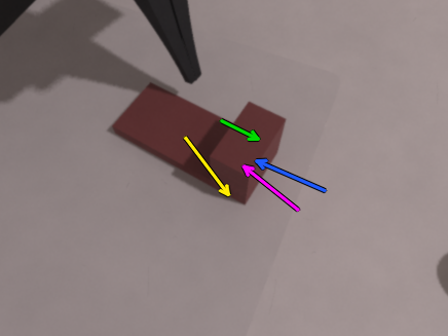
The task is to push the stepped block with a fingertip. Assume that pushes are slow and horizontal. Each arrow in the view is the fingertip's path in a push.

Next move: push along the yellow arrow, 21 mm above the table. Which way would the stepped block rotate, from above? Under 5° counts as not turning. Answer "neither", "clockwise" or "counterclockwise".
counterclockwise
